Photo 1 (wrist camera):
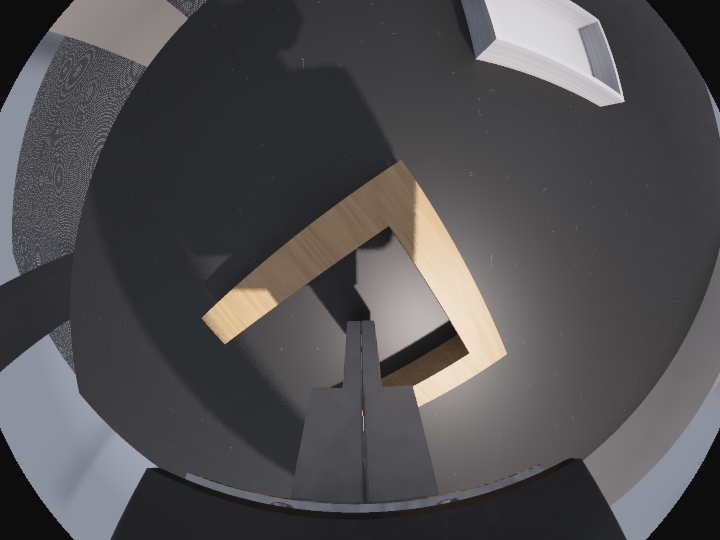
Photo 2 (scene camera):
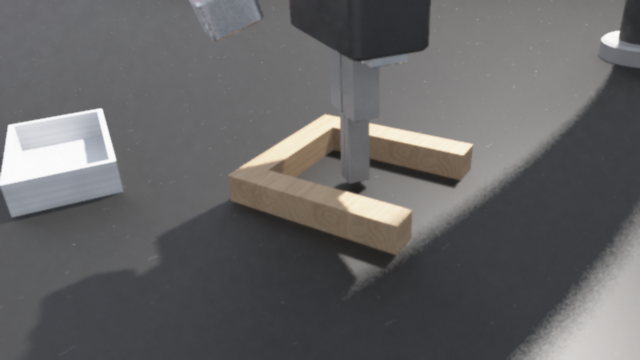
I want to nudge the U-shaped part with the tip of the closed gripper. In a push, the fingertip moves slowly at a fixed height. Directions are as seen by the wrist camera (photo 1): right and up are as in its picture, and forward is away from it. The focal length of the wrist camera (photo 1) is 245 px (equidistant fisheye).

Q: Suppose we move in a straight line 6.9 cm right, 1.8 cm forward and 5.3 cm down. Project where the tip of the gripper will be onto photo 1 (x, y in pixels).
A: [456, 392]

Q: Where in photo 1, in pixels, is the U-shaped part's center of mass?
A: [381, 323]

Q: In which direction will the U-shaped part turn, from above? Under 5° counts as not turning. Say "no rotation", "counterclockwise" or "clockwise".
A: counterclockwise

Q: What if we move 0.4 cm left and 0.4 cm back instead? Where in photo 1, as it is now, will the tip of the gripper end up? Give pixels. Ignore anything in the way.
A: [354, 334]
